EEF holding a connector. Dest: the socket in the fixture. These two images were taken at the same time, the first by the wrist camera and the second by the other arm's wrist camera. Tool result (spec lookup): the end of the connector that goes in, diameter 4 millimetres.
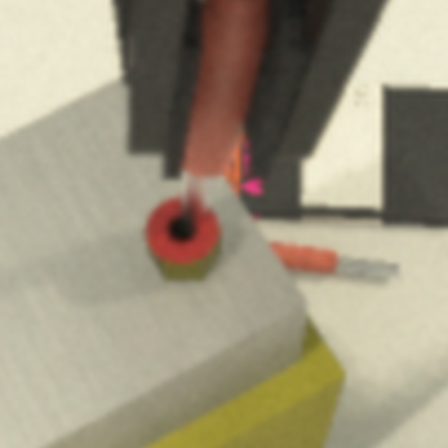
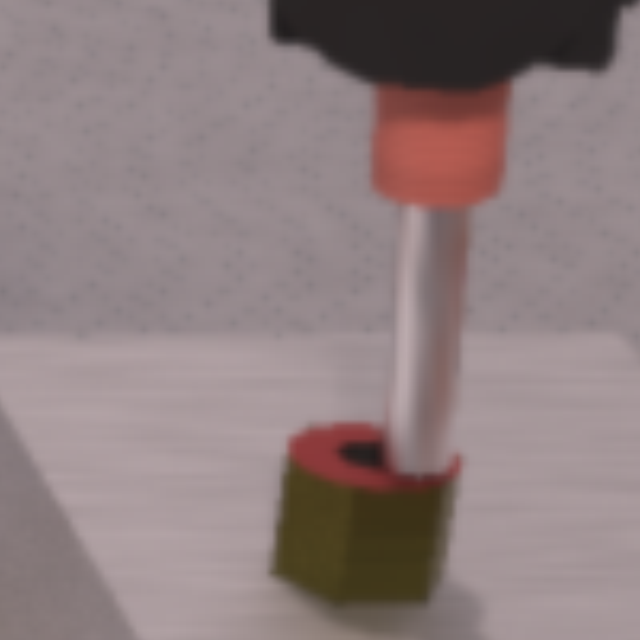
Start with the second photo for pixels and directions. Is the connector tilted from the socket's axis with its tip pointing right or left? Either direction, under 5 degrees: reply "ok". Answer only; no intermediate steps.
ok

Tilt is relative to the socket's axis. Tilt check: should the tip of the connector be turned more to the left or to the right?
left

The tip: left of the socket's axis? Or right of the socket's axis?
right

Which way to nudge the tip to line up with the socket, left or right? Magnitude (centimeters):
left, 0.24 cm

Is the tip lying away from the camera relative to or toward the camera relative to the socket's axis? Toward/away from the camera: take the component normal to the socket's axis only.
toward

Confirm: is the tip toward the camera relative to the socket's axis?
yes

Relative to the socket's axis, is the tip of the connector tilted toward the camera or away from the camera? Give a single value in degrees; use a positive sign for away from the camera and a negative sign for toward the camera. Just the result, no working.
6.7
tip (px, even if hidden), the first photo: x=193, y=210
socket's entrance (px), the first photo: x=182, y=229
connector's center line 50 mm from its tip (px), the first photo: x=235, y=5
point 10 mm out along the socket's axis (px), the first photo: x=178, y=196
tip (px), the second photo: x=415, y=467
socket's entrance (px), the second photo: x=374, y=456
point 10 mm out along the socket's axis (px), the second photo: x=397, y=294
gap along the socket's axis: 0.03 cm
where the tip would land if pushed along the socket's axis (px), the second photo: x=415, y=473
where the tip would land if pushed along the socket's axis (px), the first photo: x=193, y=211

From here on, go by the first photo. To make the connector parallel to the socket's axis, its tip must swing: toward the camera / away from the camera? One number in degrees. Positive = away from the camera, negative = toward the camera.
-3.5

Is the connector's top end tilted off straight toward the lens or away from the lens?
Toward the lens, 3.5 degrees.
